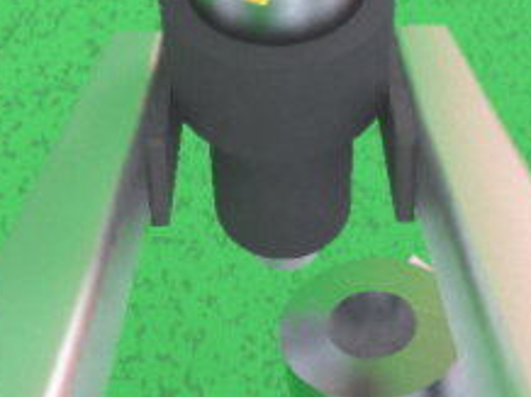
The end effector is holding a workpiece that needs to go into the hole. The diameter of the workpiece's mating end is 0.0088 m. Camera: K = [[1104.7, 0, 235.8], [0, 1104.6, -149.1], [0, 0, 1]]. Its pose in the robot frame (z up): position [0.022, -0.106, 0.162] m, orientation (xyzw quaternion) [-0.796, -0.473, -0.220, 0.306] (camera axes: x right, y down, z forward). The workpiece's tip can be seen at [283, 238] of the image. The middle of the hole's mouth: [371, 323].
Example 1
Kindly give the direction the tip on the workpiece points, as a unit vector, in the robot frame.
[0.77, 0.15, -0.63]
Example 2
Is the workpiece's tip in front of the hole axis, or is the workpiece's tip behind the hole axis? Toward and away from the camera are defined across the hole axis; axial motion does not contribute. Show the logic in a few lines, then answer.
Tip at [283, 238], hole at [371, 323]
Gap along the axis ≈ 6.9 mm
Pushed straight in, it lands at [292, 285]
Its miss has a component of 50.1 px away from the viewer
Scale that way ≈ 6.44 px/mm
Offset = 50.1 / 6.44 = 7.8 mm
=> Behind
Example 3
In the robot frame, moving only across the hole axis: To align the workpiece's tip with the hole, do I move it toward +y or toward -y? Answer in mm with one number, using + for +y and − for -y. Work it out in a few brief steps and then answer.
Move to the right ≈ 8.3 mm, along [0.31, 0.65, 0.69]
Move away from the viewer ≈ -7.8 mm, along [-0.27, 0.76, -0.60]
y: 8.3 × 0.65 + -7.8 × 0.76 = -0.5 mm
=> -0.5
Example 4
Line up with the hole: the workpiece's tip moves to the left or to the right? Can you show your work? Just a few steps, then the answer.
Tip at [283, 238], hole at [371, 323]
Gap along the axis ≈ 6.9 mm
Pushed straight in, it lands at [292, 285]
Its miss has a component of 72.7 px to the left
Scale that way ≈ 8.72 px/mm
Offset = 72.7 / 8.72 = 8.3 mm
=> Right
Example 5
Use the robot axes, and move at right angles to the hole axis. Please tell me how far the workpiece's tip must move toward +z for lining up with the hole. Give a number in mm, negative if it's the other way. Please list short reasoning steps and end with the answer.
Move to the right ≈ 8.3 mm, along [0.31, 0.65, 0.69]
Move away from the viewer ≈ -7.8 mm, along [-0.27, 0.76, -0.60]
z: 8.3 × 0.69 + -7.8 × -0.6 = 10.4 mm
=> 10.4
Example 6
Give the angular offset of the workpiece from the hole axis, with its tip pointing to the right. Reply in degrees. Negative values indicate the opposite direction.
-5
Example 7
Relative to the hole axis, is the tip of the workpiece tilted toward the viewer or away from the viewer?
Away
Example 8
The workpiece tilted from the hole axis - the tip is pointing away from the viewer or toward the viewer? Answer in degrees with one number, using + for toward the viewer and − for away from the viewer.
-17
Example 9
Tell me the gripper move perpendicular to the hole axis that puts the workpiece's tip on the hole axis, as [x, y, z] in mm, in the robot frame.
[4.6, -0.4, 10.4]
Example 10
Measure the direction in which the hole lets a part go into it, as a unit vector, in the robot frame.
[0.91, 0.00, -0.41]
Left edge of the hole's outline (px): [327, 330]
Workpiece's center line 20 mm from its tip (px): [280, 126]
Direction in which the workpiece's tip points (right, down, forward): [0.04, 0.80, 0.60]
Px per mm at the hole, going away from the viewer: 6.8
